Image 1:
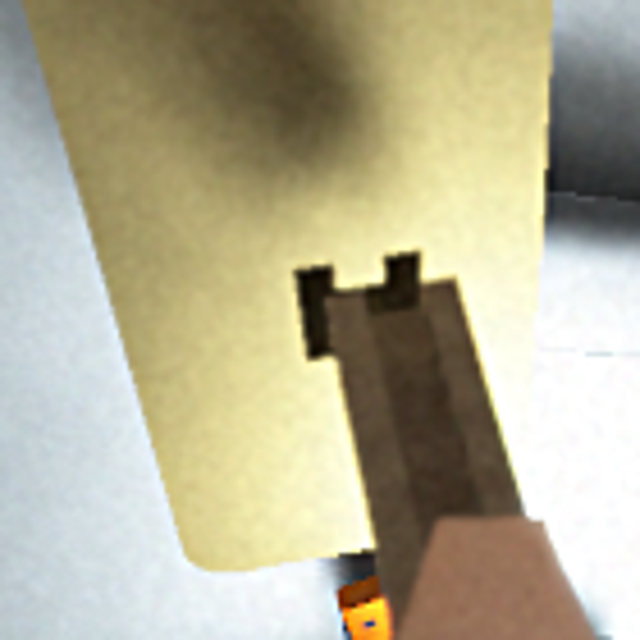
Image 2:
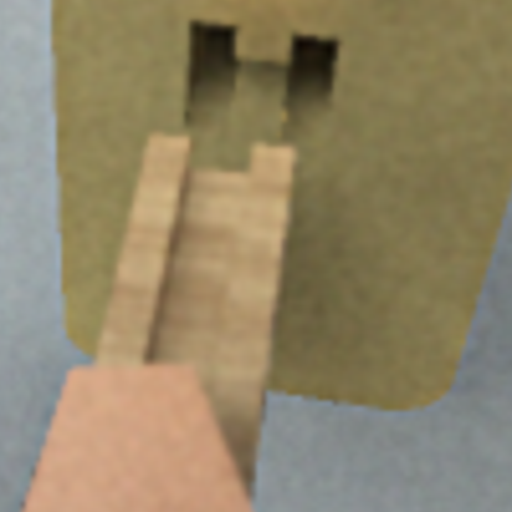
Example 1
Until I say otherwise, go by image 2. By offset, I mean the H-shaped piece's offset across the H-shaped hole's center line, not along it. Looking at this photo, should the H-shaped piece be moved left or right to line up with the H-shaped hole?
It should be moved right.

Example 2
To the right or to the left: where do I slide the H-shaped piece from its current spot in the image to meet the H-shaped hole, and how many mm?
To the right, 1.1 mm

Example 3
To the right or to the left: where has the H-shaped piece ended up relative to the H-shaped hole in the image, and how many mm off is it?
To the left, 1.1 mm

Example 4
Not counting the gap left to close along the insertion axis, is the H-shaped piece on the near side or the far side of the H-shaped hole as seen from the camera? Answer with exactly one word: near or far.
far
